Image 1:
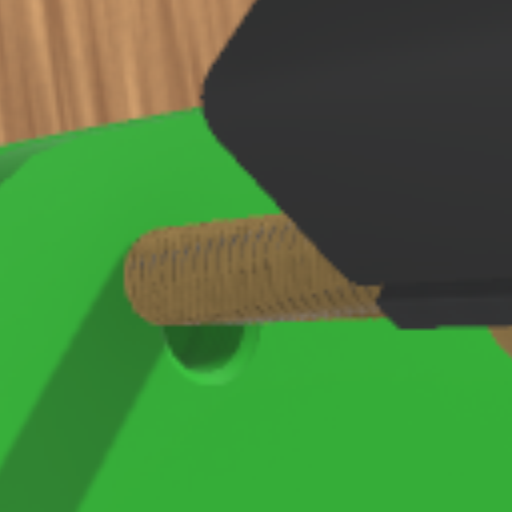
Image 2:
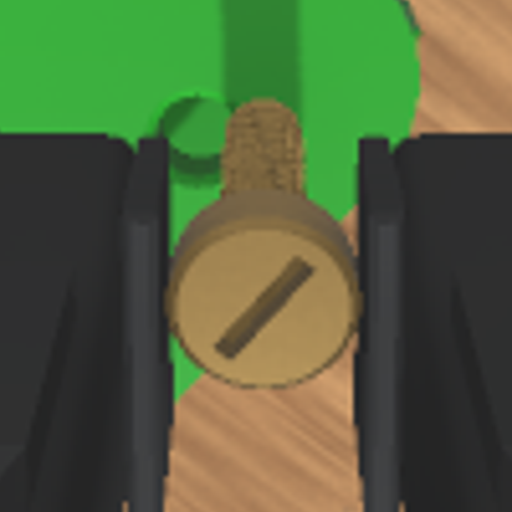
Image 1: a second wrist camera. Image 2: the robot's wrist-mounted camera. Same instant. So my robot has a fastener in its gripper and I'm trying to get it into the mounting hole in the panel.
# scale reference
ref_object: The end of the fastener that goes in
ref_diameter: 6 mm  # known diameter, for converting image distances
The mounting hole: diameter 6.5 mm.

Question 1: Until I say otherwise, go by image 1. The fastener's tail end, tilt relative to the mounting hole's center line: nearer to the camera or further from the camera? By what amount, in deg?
Further, 1.6°

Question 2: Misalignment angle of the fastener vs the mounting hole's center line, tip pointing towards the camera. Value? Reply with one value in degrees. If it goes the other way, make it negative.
1.6

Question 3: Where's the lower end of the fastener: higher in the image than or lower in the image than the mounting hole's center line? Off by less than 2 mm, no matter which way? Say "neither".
Higher

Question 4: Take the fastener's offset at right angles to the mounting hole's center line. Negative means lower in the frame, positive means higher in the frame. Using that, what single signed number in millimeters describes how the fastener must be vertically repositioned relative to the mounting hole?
-2.7 mm

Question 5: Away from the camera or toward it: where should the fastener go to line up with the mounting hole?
Away from it

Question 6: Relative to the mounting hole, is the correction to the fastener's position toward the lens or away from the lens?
Away from the lens
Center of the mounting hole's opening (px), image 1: (212, 321)
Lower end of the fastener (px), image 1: (160, 277)
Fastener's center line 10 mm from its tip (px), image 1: (274, 268)
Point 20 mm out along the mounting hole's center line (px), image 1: (455, 325)
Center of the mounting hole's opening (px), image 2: (197, 138)
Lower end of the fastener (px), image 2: (263, 134)
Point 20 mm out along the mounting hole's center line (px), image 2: (187, 218)
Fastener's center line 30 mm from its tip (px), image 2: (263, 284)
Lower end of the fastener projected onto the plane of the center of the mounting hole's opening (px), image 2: (263, 133)
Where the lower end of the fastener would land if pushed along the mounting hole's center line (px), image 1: (157, 277)

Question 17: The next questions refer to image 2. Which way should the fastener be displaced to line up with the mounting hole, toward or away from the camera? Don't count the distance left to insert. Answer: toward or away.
away

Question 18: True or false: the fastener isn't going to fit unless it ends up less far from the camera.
False
